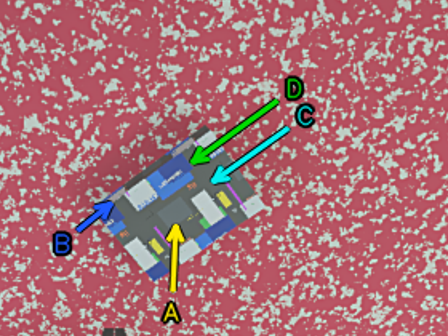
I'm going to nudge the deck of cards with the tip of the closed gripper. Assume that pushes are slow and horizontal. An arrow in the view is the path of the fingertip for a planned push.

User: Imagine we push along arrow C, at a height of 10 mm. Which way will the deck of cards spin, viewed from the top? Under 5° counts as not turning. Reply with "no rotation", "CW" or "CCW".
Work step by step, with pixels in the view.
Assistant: The push goes from [287, 129] to [214, 180].
In the view, it goes mostly left.
The center of mass is at [179, 205].
The push's line passes through the center of mass.
Pushing left, through the center of mass, slides it with almost no turn.
Answer: no rotation
